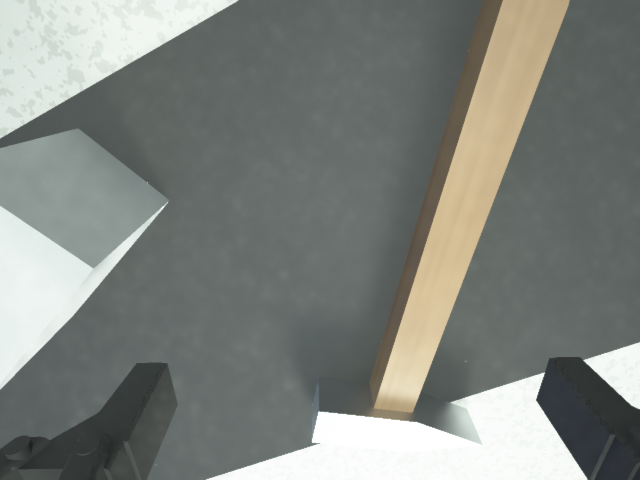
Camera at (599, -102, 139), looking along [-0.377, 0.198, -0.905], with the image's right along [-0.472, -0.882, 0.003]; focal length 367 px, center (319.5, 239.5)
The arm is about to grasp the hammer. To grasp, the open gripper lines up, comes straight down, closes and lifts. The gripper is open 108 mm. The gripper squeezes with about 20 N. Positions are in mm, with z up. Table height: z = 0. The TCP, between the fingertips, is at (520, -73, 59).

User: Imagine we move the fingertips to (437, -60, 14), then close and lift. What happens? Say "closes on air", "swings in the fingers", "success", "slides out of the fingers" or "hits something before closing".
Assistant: success
